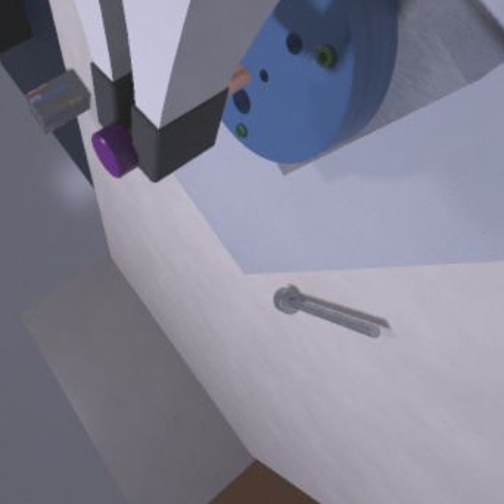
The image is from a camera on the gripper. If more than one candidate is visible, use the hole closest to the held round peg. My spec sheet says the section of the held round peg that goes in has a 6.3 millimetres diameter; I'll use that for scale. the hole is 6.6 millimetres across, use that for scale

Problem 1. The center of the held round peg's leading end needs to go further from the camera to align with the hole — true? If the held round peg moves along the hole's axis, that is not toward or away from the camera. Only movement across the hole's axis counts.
yes
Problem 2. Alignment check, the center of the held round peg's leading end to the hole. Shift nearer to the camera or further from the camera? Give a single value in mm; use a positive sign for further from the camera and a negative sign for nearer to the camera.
1.5
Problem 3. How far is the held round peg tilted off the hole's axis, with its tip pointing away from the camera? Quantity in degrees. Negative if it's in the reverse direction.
5.6
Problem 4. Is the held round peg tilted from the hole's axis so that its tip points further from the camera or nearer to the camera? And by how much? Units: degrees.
further, 5.6°
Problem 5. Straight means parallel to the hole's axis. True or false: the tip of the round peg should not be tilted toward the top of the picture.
True
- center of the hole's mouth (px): (294, 43)
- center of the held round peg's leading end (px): (244, 73)
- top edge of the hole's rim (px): (290, 32)
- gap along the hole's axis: 19.2 mm
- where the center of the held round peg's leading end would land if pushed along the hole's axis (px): (299, 51)
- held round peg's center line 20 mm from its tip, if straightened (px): (181, 98)
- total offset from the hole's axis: 3.0 mm
